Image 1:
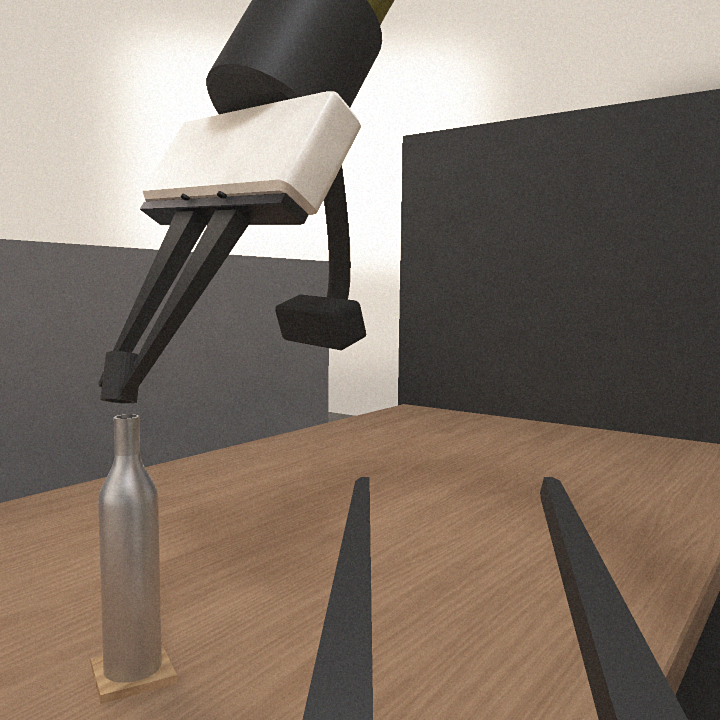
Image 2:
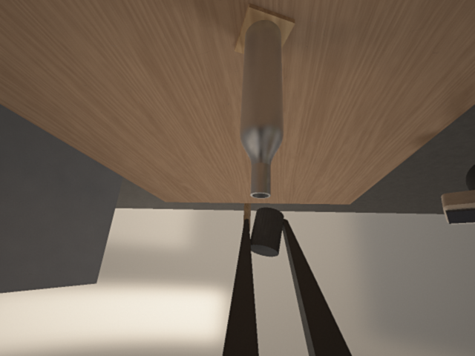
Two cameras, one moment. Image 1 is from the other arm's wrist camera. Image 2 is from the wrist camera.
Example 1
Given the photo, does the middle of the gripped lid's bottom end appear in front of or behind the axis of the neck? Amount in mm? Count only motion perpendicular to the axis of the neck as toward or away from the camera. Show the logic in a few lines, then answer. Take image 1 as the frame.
Image 1: leading end at [118, 401], neck at [126, 416]
Image 2: leading end at [270, 214], neck at [260, 195]
Let g be the gap along the axis, d the offset away from image 1's camera, and s the offset to the right in image 1
s ≈ -3.3 mm
In image 1 it looks 7.4 mm out along the axis: 0.98 g + 0.18 d = 7.4
In image 2 it looks 5.7 mm across the axis (right is positive): -0.85 d + 0.52 s = 5.7
Solving: g = 9.2 mm, d = -8.7 mm
So: 8.7 mm in front
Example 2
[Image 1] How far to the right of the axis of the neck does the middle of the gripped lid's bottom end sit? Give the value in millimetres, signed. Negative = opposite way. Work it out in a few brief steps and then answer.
Leading end at [118, 401], neck at [126, 416]
Gap along the axis ≈ 9.1 mm
Pushed straight on, it lands at [119, 420]
Its miss has a component of 7.4 px to the left
Scale that way ≈ 2.22 px/mm
Offset = 7.4 / 2.22 = 3.3 mm
So: -3.3
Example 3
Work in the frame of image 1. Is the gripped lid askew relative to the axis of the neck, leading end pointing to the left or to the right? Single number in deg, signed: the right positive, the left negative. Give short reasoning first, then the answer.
Leading end at [118, 401]
20 mm back along its center line: [123, 359]
If it were straight, that would be at [117, 358]
The difference has a component of 5.9 px to the right
At about 2.25 px/mm, that's 5.9 / 2.25 = 2.6 mm
Its rear end leans asin(2.6 / 20) = 7° that way, so its leading end points to the left
So: -7
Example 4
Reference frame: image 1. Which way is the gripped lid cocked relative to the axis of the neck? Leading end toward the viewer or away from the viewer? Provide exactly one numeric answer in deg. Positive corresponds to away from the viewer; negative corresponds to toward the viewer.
-16
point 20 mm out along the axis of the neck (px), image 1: [125, 375]
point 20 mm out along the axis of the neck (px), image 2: [260, 230]
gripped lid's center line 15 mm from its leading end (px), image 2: [265, 238]
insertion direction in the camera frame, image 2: [0.06, -0.93, 0.35]
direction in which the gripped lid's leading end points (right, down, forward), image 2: [0.25, -0.79, 0.55]
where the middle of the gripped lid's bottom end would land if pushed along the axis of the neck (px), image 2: [269, 199]
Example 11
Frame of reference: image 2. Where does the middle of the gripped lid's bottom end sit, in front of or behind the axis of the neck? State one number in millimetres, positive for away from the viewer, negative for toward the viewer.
7.5
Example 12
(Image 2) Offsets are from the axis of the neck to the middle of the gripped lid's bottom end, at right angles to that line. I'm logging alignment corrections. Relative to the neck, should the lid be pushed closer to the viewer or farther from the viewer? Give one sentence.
It should be pushed closer to the viewer.
